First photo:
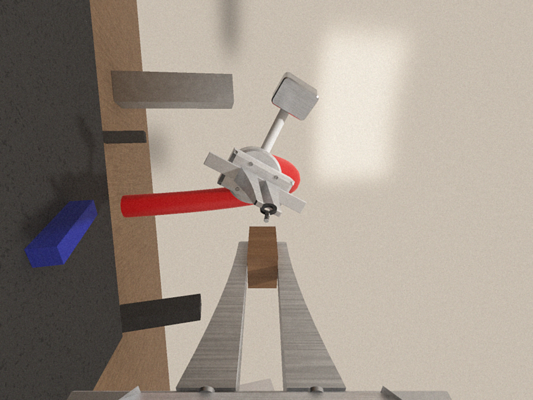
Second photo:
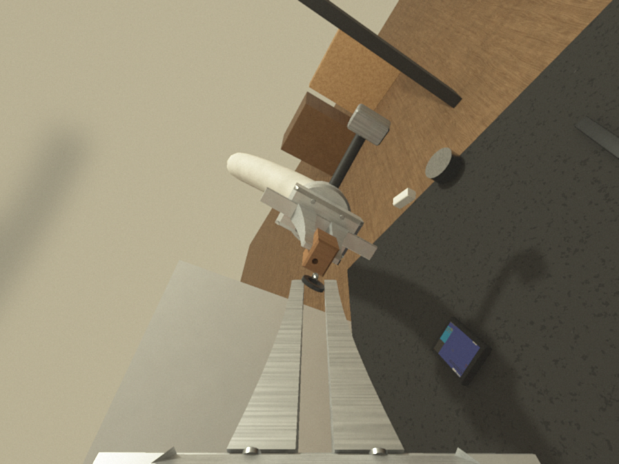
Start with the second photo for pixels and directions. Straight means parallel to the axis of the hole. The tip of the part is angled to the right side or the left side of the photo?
It is angled to the right side.

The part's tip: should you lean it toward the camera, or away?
toward

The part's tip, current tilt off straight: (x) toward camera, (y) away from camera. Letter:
y
